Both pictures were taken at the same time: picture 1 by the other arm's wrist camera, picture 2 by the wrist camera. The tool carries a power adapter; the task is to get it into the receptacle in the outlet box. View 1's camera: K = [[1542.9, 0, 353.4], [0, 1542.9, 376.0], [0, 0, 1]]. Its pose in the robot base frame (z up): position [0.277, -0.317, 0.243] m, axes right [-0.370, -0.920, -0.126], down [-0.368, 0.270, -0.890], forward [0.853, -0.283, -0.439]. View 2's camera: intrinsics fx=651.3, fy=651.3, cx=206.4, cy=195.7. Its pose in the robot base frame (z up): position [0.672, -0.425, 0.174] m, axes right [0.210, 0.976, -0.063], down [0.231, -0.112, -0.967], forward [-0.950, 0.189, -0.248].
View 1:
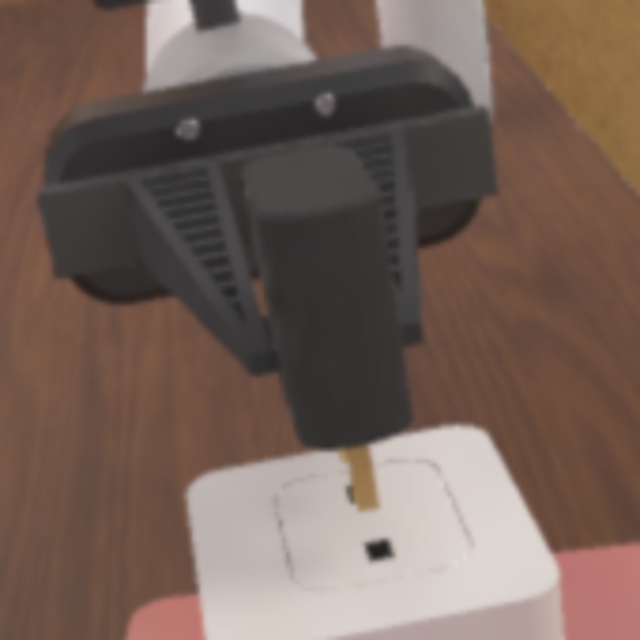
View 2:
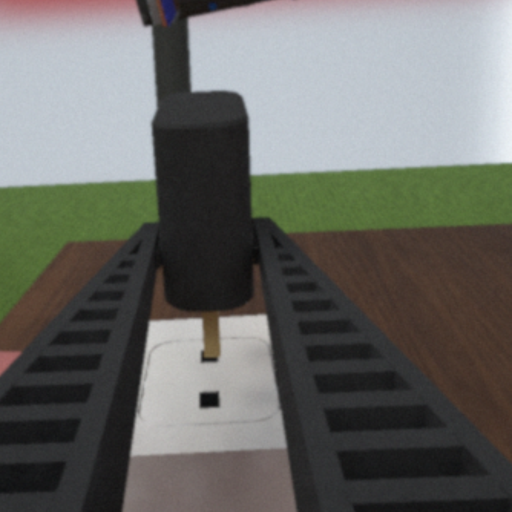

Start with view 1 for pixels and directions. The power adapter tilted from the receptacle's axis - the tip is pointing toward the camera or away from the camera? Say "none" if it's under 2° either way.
toward
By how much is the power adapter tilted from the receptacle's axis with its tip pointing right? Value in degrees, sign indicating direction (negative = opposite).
1
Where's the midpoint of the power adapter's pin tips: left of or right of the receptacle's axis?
left
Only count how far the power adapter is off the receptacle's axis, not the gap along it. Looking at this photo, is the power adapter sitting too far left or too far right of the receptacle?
It's sitting too far left.
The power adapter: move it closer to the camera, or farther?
Farther
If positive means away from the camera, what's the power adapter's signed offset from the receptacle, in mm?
-3.7 mm
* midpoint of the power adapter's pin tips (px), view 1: [357, 478]
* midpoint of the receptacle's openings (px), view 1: [369, 520]
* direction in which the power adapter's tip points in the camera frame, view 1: [0.15, 0.91, 0.38]
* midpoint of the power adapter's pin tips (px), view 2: [212, 328]
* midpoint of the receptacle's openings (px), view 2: [209, 376]
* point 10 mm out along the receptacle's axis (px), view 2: [207, 341]
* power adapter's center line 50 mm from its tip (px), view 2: [202, 143]
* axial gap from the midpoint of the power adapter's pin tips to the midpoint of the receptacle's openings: 11.8 mm
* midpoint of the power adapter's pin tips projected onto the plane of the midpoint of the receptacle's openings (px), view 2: [215, 369]
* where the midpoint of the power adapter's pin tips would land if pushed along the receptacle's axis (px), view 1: [365, 531]
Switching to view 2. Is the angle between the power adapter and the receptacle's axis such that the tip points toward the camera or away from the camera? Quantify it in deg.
away, 4°
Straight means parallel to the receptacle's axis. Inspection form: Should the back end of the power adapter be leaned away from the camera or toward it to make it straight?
The back end should be leaned 4° away from the camera.
